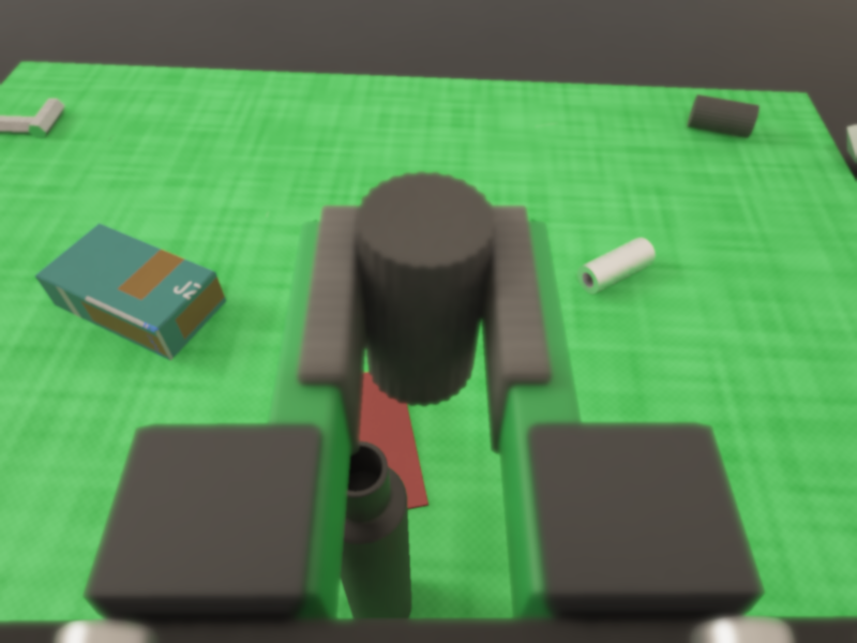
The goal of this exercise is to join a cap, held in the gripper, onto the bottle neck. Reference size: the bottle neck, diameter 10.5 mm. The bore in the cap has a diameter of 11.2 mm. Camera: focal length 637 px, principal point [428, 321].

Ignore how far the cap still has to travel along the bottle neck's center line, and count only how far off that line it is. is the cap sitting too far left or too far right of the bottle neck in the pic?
too far right
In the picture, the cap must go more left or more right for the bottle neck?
More left
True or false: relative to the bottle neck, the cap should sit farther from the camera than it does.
False
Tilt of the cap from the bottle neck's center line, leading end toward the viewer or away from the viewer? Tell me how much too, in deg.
away, 1 degree
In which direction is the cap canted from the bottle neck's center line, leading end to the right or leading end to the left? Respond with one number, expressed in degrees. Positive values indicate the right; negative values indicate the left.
-1
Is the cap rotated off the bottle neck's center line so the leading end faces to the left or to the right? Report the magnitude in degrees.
left, 1 degree
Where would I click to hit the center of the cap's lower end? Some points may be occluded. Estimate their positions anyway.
[420, 360]
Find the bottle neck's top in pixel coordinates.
[357, 467]
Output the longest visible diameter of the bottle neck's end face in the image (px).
62 px
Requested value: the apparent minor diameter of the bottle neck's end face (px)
56 px
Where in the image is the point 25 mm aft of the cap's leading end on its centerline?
[425, 235]
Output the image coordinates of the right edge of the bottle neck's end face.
[388, 464]
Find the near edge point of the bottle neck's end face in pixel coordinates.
[358, 496]
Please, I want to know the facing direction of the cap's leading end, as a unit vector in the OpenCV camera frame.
[-0.03, 0.62, 0.79]
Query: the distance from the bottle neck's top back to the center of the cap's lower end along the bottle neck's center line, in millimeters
25 mm
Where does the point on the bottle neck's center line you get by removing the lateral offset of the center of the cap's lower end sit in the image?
[343, 388]
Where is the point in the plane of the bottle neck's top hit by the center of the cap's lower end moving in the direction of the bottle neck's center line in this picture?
[421, 442]
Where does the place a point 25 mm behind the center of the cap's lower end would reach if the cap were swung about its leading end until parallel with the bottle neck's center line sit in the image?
[420, 233]
